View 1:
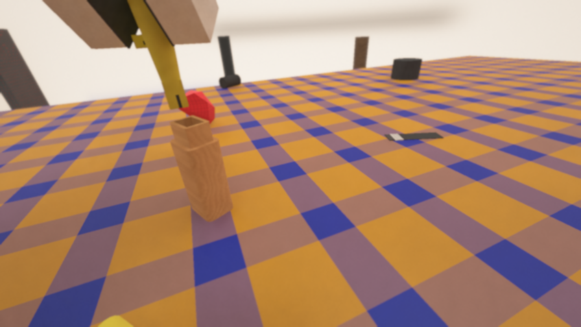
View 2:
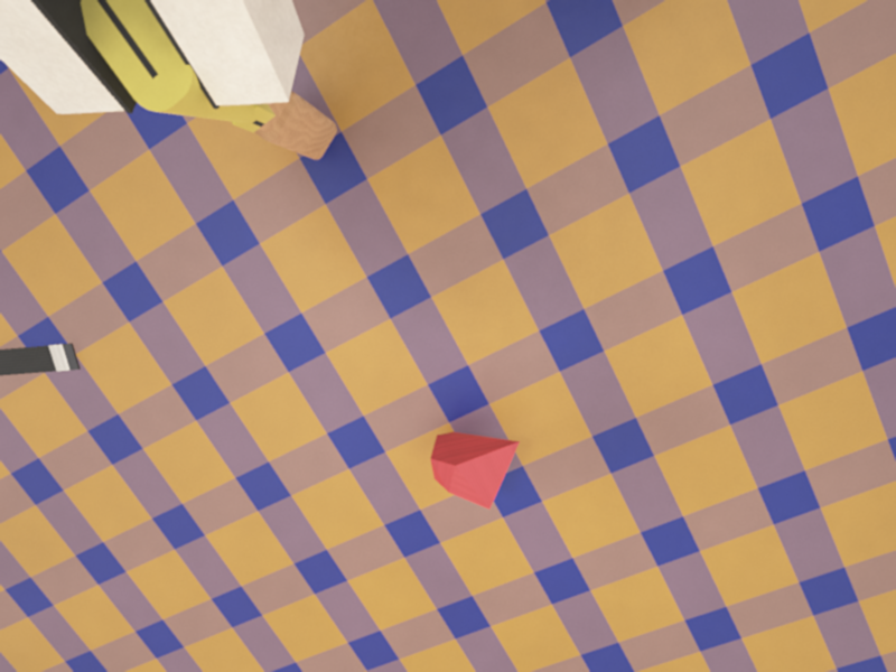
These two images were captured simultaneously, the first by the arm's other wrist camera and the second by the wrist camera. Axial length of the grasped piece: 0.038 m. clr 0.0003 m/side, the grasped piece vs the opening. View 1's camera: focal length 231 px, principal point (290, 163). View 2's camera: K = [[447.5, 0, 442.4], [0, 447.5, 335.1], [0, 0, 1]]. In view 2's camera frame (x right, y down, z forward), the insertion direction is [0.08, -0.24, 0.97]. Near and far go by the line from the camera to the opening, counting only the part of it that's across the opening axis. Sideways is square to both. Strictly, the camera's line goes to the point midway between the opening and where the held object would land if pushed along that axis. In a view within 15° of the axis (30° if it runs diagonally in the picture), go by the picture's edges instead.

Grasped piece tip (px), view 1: (178, 105)
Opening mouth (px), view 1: (189, 121)
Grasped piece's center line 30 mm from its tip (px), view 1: (152, 17)
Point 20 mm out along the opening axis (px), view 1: (174, 67)
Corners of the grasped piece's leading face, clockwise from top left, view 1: (169, 104), (186, 102), (188, 106), (170, 109)
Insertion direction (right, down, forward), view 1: [0.05, 0.87, 0.49]
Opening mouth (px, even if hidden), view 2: (241, 92)
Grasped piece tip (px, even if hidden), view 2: (251, 104)
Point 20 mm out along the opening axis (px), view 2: (190, 64)
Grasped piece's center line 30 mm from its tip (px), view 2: (170, 62)
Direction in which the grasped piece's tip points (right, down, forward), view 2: [0.06, -0.26, 0.97]
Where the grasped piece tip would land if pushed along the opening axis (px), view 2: (262, 110)
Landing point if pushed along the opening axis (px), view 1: (182, 118)
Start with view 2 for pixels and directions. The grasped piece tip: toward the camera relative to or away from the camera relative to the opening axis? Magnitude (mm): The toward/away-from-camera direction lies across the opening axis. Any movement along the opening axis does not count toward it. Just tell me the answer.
Toward, 6.3 mm
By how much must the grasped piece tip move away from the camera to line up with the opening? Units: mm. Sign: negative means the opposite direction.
+6.3
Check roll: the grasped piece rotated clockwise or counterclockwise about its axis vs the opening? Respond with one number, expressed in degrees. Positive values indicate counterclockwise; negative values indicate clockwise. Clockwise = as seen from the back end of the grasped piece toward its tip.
-21
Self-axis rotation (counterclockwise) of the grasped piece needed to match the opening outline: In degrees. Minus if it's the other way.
+21
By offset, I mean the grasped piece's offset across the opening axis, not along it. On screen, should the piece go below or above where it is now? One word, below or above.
above
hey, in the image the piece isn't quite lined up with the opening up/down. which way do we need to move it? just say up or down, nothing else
up
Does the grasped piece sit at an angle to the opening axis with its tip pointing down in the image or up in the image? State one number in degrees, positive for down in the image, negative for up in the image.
0
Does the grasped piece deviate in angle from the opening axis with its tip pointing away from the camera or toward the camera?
Away
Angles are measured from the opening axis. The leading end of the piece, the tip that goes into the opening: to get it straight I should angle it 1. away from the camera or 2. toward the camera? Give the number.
2
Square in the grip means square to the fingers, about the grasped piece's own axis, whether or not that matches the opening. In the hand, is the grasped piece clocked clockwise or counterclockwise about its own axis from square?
Counterclockwise
